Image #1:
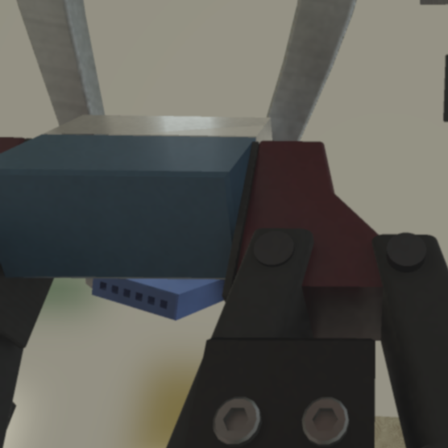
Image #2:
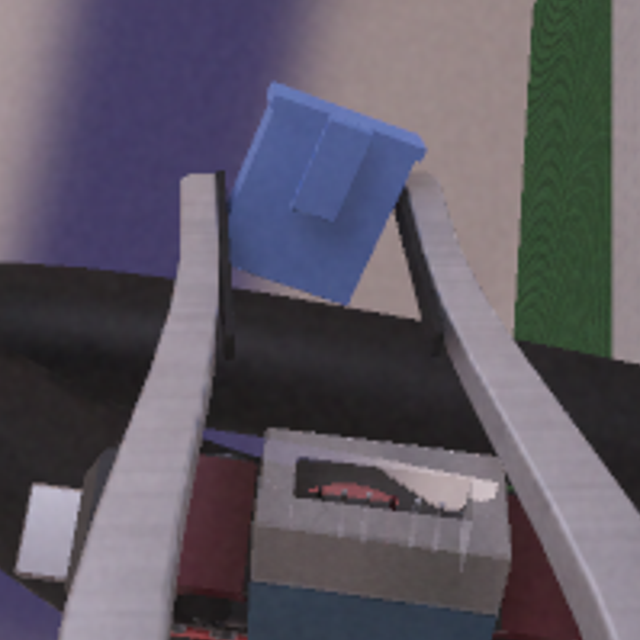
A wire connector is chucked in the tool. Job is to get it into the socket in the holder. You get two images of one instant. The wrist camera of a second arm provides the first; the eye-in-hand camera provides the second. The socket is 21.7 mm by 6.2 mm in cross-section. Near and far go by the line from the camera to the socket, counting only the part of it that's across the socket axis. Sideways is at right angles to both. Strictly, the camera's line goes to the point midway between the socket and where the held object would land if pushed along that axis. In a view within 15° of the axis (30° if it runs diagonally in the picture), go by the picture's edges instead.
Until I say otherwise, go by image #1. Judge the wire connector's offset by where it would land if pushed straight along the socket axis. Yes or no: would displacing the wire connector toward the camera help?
Yes
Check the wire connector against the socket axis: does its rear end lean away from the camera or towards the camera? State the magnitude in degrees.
away, 1 degree
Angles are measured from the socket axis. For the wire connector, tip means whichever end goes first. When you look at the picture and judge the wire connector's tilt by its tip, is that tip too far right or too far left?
The tip is too far left.
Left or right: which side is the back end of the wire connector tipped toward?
Right
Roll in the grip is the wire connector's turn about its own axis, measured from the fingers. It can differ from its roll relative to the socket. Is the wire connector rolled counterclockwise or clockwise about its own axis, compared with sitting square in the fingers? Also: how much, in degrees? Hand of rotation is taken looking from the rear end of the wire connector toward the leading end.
clockwise, 1 degree
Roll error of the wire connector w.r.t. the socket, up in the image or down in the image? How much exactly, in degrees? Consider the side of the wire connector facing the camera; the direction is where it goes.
down, 7 degrees
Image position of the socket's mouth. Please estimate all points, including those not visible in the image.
(184, 158)
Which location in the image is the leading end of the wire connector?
(132, 294)
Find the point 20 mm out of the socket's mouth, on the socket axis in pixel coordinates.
(217, 128)
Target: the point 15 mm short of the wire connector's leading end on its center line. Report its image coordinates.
(181, 279)
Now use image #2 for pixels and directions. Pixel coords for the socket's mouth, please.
(382, 487)
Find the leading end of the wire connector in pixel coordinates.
(277, 275)
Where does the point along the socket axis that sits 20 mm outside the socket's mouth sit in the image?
(399, 373)
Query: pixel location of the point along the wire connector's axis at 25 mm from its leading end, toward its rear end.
(345, 122)
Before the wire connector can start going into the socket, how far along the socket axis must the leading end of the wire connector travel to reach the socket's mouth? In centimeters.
0.50 cm
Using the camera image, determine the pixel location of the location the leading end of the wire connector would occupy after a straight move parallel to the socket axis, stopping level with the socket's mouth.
(276, 301)
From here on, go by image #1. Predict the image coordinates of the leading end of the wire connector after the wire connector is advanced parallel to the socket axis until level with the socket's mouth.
(121, 309)
